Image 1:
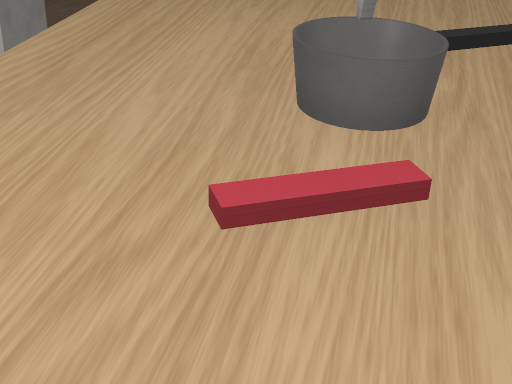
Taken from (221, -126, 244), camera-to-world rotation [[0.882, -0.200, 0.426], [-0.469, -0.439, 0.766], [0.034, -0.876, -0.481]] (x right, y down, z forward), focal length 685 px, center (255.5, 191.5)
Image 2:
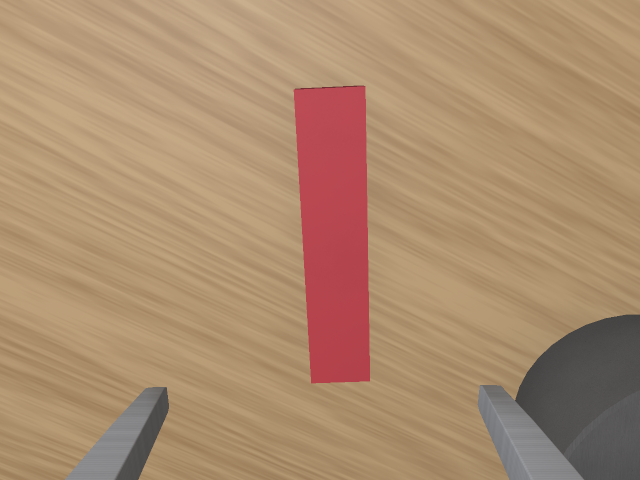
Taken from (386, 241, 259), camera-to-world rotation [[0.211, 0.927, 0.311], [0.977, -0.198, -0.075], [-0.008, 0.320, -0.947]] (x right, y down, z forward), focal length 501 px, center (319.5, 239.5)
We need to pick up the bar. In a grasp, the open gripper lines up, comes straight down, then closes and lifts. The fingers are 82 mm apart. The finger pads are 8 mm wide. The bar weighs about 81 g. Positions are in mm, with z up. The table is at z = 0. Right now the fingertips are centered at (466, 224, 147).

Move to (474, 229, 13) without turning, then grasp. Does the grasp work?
Yes.

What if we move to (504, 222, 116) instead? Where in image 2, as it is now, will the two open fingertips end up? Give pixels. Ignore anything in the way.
(220, 434) and (457, 433)

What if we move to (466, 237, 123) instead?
(228, 343) and (497, 341)

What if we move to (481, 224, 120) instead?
(206, 385) and (460, 383)

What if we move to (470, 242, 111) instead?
(255, 331) and (503, 329)

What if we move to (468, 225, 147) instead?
(171, 402) and (481, 400)

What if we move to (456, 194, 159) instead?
(21, 418) and (364, 416)

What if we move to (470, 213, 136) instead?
(147, 392) and (432, 391)

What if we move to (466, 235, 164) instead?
(192, 435) and (551, 433)
